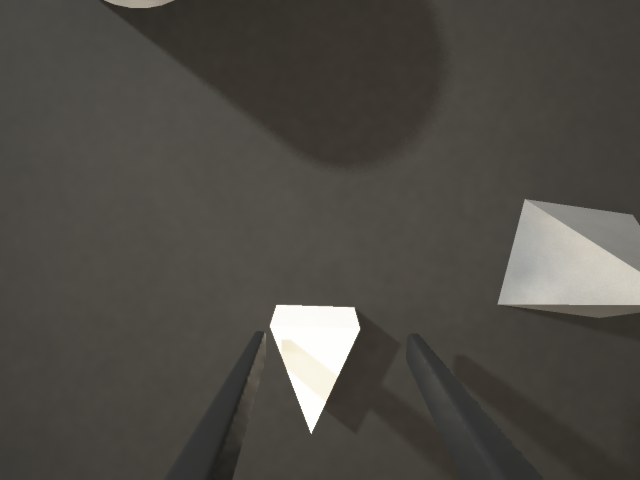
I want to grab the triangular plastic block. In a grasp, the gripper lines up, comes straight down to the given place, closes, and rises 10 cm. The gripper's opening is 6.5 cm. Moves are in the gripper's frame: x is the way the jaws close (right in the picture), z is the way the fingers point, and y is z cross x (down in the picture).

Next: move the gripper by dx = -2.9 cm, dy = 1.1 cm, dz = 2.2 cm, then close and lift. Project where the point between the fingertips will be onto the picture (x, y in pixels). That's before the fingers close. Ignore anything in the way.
(279, 342)

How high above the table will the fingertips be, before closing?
1.3 cm

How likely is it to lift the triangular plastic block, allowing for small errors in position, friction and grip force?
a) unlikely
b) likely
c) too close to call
a
